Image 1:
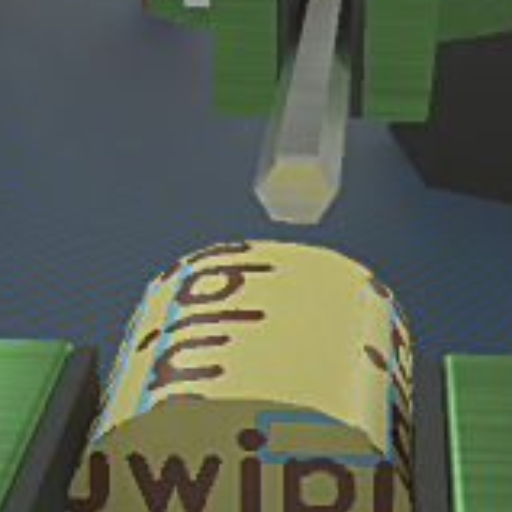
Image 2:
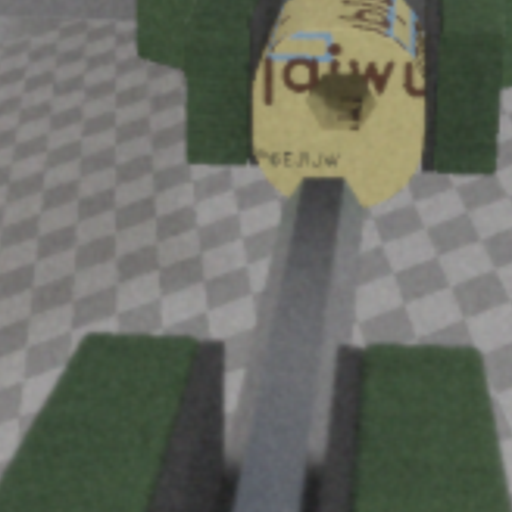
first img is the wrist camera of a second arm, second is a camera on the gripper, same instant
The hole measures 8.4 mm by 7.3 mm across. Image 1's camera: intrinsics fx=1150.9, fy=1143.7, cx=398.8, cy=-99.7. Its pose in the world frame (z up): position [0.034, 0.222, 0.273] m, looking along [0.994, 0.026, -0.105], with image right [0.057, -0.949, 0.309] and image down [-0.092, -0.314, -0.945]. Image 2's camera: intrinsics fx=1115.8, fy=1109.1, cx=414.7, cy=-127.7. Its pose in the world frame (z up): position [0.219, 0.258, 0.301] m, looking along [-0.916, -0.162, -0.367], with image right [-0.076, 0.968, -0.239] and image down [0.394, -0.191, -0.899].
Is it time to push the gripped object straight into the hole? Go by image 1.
Yes. It's lined up and straight, so slide it straight in.
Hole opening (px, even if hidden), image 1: [266, 354]
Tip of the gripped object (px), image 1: [295, 191]
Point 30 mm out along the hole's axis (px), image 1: [301, 154]
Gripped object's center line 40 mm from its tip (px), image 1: [323, 28]
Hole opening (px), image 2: [341, 101]
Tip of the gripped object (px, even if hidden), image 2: [324, 206]
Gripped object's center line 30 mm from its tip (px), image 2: [286, 432]
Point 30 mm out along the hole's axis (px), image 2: [317, 247]
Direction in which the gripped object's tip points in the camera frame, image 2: [0.01, -0.24, 0.97]
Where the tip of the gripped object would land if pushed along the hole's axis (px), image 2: [341, 101]
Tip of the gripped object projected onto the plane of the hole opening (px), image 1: [266, 354]
